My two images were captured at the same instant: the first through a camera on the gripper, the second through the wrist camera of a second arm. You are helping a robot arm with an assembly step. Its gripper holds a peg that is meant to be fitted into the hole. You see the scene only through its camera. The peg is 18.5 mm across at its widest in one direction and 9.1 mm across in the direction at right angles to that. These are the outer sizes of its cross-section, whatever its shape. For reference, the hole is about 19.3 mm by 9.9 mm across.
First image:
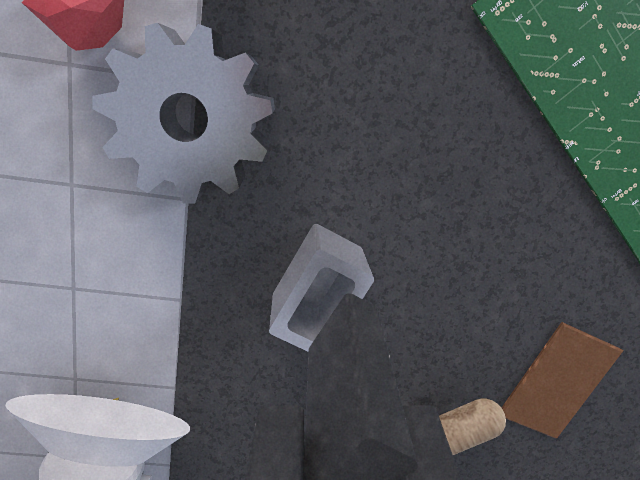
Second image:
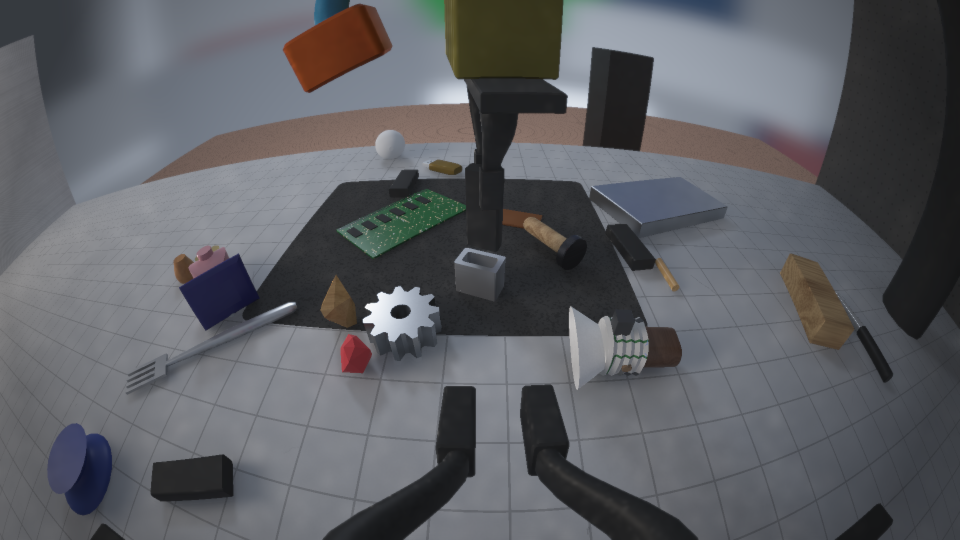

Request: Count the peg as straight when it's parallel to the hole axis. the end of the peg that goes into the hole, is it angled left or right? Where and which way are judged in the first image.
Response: right

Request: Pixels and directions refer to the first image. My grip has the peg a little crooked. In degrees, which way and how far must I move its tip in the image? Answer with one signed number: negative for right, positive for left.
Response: 2.8°
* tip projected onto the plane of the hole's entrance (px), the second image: (484, 254)
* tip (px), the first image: (342, 331)
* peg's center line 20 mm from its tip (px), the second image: (484, 213)
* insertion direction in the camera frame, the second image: [0.00, 0.79, 0.62]
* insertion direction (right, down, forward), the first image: [-0.05, -0.32, 0.95]
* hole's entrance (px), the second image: (480, 259)
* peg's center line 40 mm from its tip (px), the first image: (354, 460)
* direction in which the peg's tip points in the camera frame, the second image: [0.00, 0.75, 0.66]
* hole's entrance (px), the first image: (321, 305)

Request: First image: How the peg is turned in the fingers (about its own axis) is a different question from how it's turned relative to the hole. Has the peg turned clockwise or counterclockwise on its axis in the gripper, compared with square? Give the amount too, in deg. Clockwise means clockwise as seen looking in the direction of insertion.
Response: clockwise, 30.9°

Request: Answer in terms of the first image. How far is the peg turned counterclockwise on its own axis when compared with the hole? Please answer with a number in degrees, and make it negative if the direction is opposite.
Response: -1.3
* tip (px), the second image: (484, 243)

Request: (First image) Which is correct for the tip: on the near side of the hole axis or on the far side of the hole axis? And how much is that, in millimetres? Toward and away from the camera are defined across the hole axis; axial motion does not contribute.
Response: far side, 3.7 mm

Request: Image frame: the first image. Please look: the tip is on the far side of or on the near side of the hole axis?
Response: far side
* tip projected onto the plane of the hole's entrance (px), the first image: (340, 316)
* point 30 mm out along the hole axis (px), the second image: (479, 213)
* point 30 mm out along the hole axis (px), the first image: (329, 378)

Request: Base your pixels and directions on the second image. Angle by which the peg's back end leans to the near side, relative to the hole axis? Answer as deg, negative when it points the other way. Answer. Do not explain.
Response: 2.9
